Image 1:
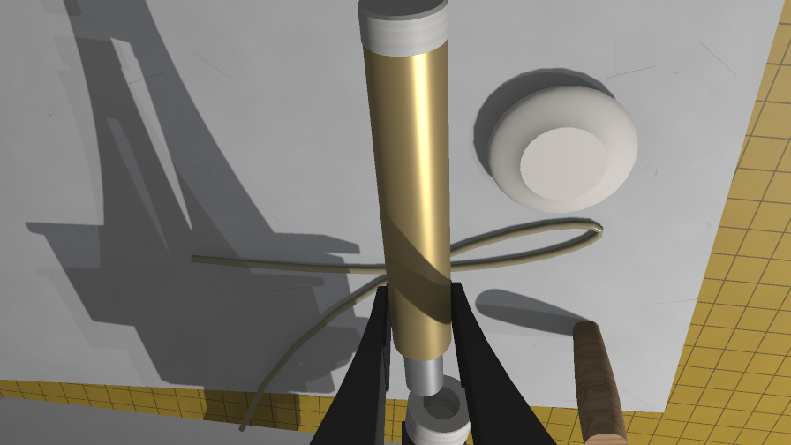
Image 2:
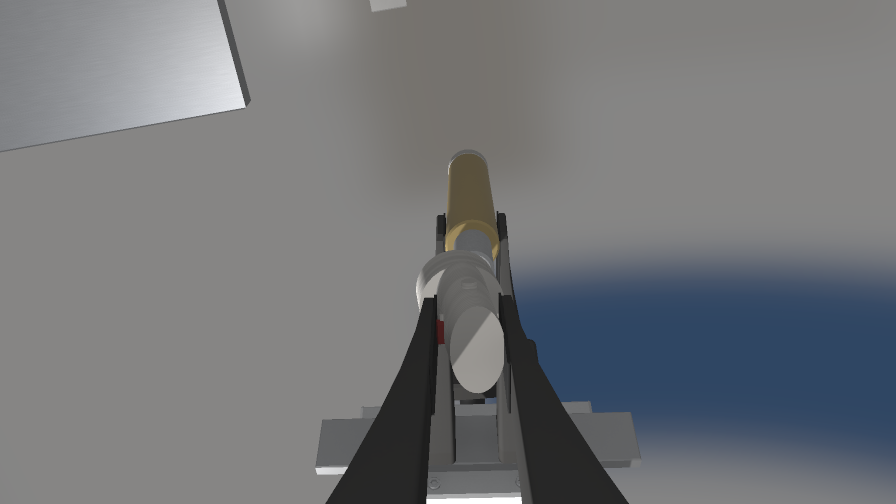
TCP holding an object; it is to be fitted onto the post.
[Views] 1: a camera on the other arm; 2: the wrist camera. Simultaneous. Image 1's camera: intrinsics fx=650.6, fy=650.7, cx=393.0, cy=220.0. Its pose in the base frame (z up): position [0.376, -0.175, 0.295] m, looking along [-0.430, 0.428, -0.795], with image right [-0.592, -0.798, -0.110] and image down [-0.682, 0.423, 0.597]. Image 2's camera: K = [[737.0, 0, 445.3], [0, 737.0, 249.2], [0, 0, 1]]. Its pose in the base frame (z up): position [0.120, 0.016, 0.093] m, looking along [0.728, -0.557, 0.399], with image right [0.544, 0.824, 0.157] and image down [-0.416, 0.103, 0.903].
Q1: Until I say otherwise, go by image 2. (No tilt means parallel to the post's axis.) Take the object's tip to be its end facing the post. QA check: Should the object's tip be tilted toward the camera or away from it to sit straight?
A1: The tip should be tilted 3° toward the camera.

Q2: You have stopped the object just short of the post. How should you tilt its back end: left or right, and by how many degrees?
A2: Left, 7°

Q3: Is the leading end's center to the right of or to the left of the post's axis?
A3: Left

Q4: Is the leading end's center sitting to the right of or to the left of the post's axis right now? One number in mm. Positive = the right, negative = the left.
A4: -4.6

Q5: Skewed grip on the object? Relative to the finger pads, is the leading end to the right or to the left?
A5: Left

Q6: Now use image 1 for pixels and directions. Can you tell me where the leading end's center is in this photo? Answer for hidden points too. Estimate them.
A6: (441, 402)

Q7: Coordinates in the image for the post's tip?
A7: (424, 382)

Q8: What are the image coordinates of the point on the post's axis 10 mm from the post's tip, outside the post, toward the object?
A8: (425, 402)

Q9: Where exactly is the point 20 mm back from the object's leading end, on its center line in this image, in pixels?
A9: (434, 437)

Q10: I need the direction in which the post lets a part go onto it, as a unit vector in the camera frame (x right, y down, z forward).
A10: [-0.07, -0.76, -0.65]

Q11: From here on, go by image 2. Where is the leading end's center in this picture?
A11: (456, 287)

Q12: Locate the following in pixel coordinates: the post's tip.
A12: (473, 271)

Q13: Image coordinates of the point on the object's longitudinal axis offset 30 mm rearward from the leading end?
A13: (473, 337)

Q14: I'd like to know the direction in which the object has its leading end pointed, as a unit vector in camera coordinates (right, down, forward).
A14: [-0.11, -0.29, 0.95]

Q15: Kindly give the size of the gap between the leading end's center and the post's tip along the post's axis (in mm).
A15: 10.3 mm

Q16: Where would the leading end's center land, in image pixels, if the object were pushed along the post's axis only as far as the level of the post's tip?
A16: (456, 272)

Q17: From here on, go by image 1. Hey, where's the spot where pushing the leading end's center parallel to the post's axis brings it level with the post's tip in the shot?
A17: (440, 381)
